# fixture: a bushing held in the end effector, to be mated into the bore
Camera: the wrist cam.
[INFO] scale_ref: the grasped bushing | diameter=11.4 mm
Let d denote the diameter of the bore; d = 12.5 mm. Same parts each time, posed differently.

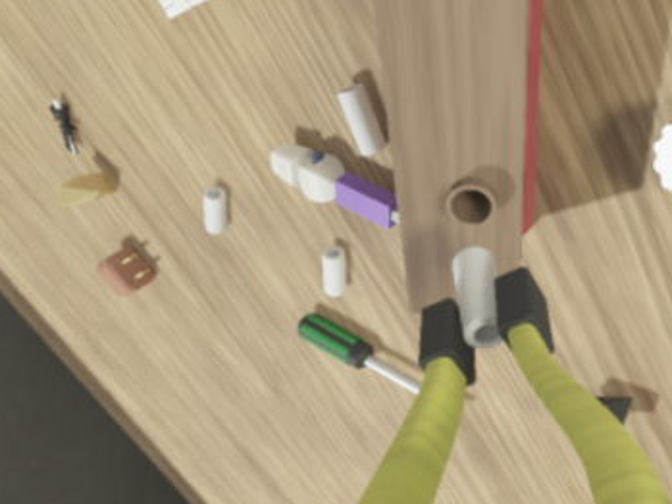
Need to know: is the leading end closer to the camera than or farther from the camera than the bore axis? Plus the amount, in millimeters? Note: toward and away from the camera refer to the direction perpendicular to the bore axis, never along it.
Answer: Farther, 4.1 mm
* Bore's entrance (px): (471, 207)
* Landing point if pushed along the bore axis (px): (478, 219)
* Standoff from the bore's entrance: 21.4 mm

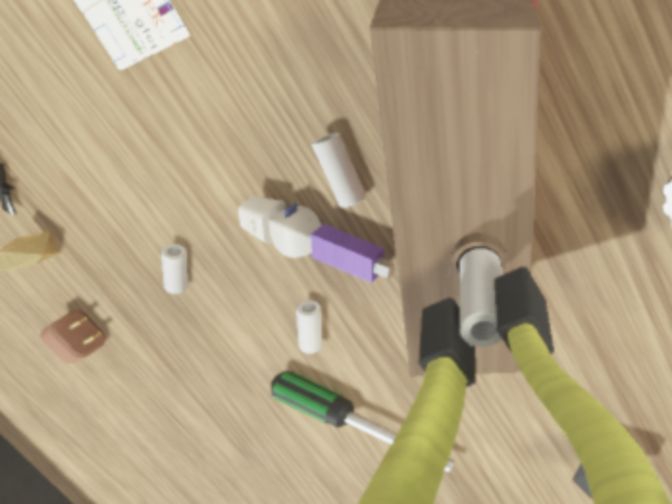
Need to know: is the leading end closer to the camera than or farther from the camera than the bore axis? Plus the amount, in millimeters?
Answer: Farther, 0.4 mm
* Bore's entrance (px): (479, 264)
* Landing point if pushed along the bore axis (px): (480, 265)
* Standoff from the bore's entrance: 0.2 mm

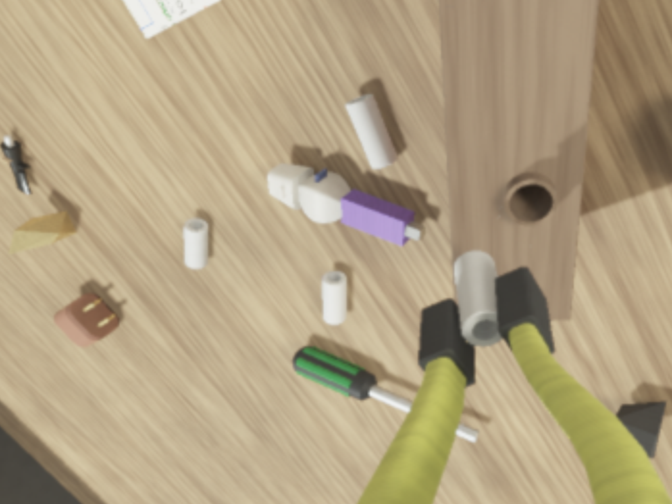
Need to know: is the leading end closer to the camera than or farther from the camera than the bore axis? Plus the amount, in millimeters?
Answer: Farther, 11.6 mm
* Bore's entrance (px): (531, 203)
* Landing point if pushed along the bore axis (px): (473, 245)
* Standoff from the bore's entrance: 11.1 mm

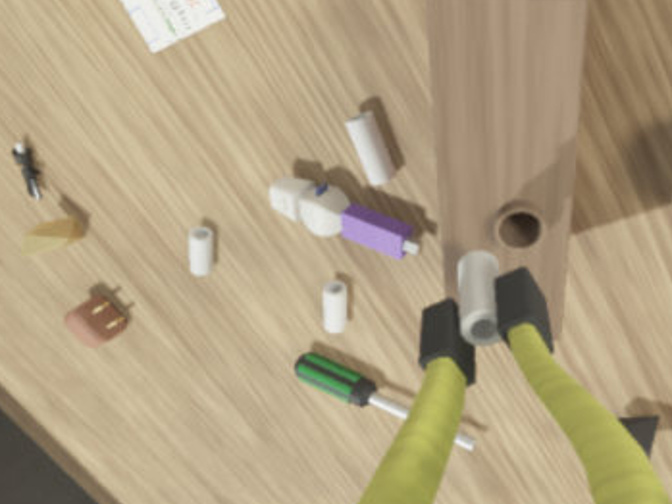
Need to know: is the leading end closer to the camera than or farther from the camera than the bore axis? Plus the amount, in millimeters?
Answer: Farther, 4.6 mm
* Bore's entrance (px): (520, 230)
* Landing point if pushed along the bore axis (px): (477, 247)
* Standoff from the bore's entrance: 10.0 mm

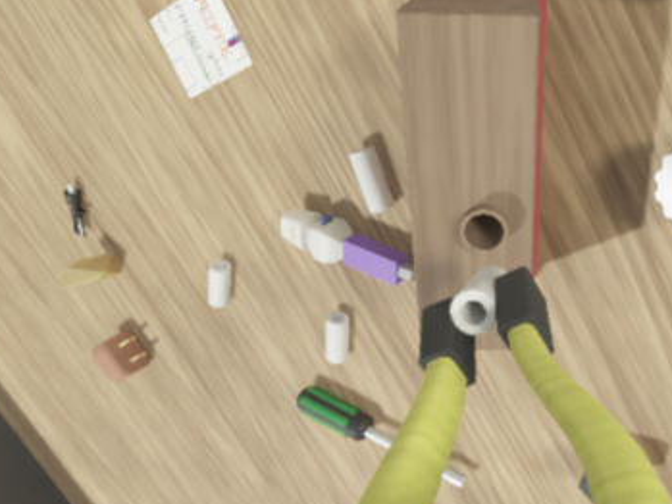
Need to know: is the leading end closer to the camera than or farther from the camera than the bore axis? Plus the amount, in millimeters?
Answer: Farther, 5.4 mm
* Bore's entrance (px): (484, 232)
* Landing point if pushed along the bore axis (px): (494, 248)
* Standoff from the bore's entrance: 23.2 mm

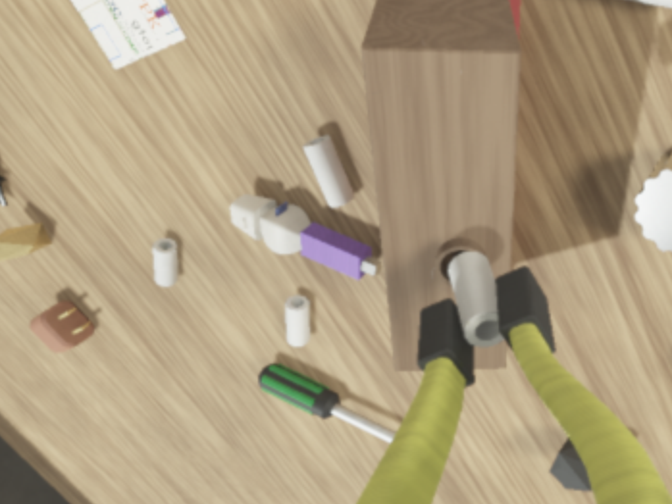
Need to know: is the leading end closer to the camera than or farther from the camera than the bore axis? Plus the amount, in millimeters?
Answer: Closer, 6.9 mm
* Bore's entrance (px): (460, 267)
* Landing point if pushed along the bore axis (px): (468, 248)
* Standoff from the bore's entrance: 9.9 mm

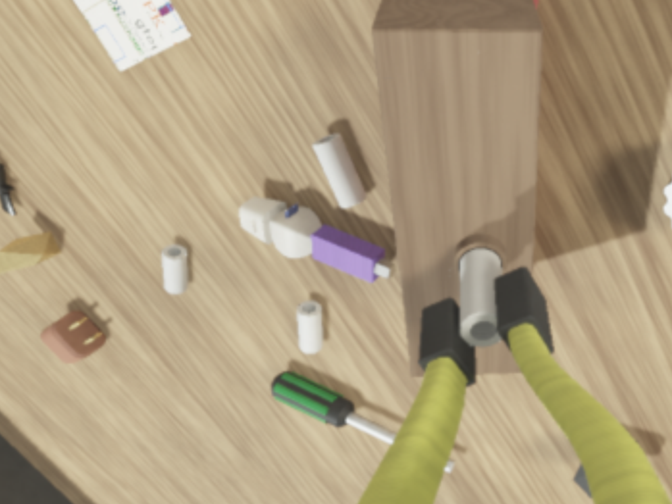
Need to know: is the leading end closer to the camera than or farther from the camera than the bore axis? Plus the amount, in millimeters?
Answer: 0.0 mm
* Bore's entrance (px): (480, 265)
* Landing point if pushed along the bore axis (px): (480, 265)
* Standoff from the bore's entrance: 0.2 mm

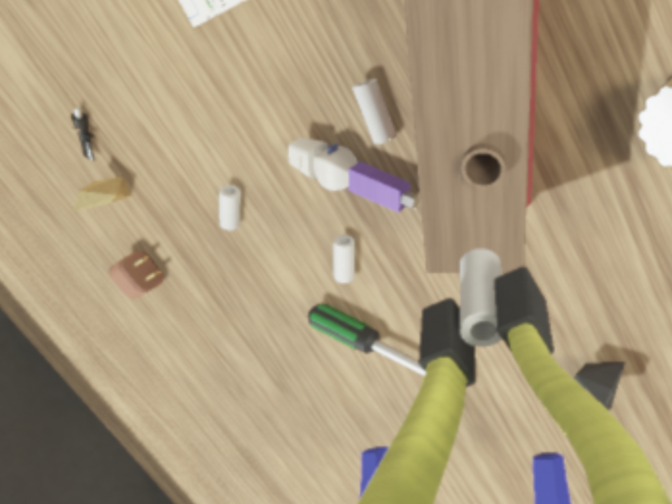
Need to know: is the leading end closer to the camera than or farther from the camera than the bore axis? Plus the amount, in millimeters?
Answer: Farther, 1.3 mm
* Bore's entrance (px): (483, 169)
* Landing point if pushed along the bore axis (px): (485, 172)
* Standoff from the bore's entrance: 54.3 mm
